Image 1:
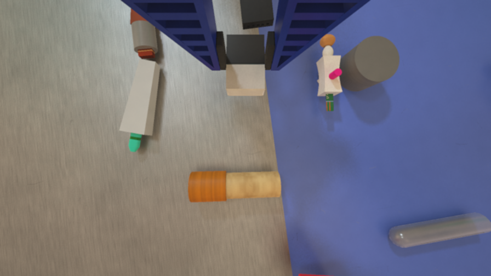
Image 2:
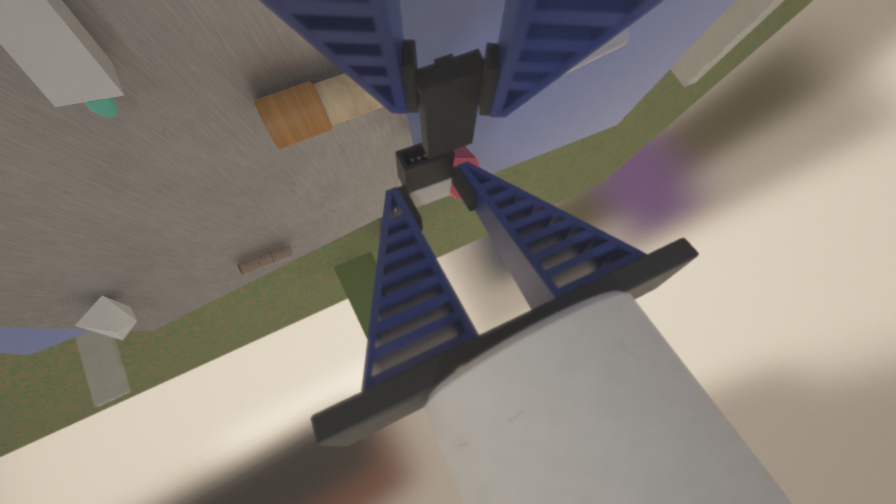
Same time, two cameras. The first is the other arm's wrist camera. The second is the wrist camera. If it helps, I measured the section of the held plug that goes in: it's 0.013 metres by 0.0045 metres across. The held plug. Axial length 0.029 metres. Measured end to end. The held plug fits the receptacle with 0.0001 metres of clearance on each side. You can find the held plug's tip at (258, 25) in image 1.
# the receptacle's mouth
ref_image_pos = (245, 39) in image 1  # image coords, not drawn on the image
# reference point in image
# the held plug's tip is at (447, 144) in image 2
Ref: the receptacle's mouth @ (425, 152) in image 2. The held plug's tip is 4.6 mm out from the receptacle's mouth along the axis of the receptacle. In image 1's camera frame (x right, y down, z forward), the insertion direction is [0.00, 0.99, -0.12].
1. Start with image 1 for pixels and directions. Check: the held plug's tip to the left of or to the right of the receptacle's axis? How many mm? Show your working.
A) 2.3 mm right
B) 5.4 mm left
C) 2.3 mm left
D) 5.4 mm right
Tip at (258, 25), receptacle at (245, 39)
Gap along the axis ≈ 4.6 mm
Pushed straight in, it lands at (258, 35)
Its miss has a component of 12.7 px to the right
Scale that way ≈ 2.36 px/mm
Offset = 12.7 / 2.36 = 5.4 mm
=> D

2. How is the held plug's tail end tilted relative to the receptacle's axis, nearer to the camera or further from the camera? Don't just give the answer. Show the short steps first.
Tip at (258, 25)
10 mm back along its center line: (255, 1)
If it were straight, that would be at (257, 3)
The difference has a component of 2.3 px nearer to the camera
At about 1.9 px/mm, that's 2.3 / 1.9 = 1.2 mm
Its tail end leans asin(1.2 / 10) = 7° that way, so its tip points further from the camera
=> Nearer

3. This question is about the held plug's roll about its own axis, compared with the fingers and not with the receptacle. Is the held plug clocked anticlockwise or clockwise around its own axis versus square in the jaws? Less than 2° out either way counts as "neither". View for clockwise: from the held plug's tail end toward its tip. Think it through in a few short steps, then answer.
Across its tip, its midline runs from (242, 27) to (273, 23)
Square in the fingers, that would run from (244, 30) to (272, 19)
So it's rolled about 24° anticlockwise
=> Anticlockwise

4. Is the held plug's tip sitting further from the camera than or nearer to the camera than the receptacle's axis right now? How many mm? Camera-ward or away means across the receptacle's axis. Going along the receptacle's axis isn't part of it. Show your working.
Image 1: tip at (258, 25), receptacle at (245, 39)
Image 2: tip at (447, 144), receptacle at (425, 152)
Let g be the gap along the axis, d the offset away from image 1's camera, and s the offset to the right in image 1
s ≈ 5.4 mm
In image 1 it looks 5.6 mm out along the axis: 0.83 g - 0.55 d + 0.02 s = 5.6
In image 2 it looks 2.2 mm out along the axis: 0.6 g + 0.74 d + 0.31 s = 2.2
Solving: g = 4.6 mm, d = -3.0 mm
=> Nearer, 3.0 mm
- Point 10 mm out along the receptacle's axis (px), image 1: (245, 18)
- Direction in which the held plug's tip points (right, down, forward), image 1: [0.11, 0.99, -0.01]
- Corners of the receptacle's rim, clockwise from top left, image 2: (400, 153), (442, 139), (449, 151), (407, 166)
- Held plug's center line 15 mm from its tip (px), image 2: (448, 112)
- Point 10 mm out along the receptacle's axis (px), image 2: (425, 128)
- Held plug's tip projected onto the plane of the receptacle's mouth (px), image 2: (446, 155)

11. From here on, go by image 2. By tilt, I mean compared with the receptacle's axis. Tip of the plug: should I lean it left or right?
Left.

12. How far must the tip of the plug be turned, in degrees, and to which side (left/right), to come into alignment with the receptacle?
2 degrees, left
